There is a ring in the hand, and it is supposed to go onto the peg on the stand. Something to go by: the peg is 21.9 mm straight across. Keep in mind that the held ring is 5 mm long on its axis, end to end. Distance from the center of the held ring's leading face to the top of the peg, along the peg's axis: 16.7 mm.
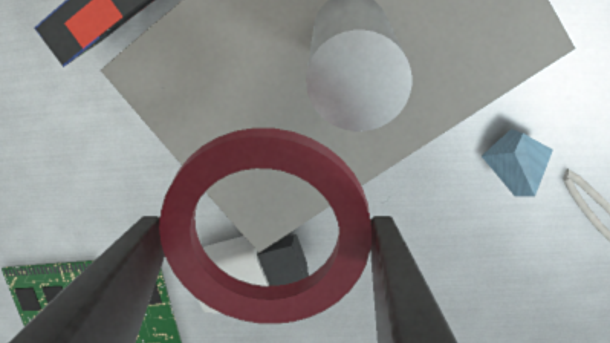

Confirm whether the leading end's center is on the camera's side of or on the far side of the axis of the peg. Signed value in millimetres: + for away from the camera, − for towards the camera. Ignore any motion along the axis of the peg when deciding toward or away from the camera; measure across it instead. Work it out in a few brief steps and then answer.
Leading end at (266, 225), peg at (359, 81)
Gap along the axis ≈ 16.7 mm
Pushed straight on, it lands at (273, 189)
Its miss has a component of 113.6 px away from the camera
Scale that way ≈ 4.39 px/mm
Offset = 113.6 / 4.39 = 25.9 mm
Final answer: 25.9

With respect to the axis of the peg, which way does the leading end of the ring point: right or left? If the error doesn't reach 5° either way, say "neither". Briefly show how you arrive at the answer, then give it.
Leading end at (266, 225)
10 mm back along its center line: (261, 251)
If it were straight, that would be at (261, 251)
The difference has a component of 0.0 px left
At about 5.39 px/mm, that's 0.0 / 5.39 = 0.0 mm
Its tail end leans asin(0.0 / 10) = 0° that way
Final answer: neither

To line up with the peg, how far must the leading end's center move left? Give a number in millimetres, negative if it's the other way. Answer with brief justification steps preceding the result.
Leading end at (266, 225), peg at (359, 81)
Gap along the axis ≈ 16.7 mm
Pushed straight on, it lands at (273, 189)
Its miss has a component of 77.9 px left
Scale that way ≈ 4.7 px/mm
Offset = 77.9 / 4.7 = 16.6 mm
Final answer: -16.6
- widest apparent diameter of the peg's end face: 106 px
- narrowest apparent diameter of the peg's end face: 101 px
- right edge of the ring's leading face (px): (369, 232)
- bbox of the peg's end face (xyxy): [306, 30, 411, 131]
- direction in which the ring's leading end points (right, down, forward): [0.00, -0.48, 0.88]
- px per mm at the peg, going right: 4.8
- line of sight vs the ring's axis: 29°
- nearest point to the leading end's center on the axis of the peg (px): (362, 106)
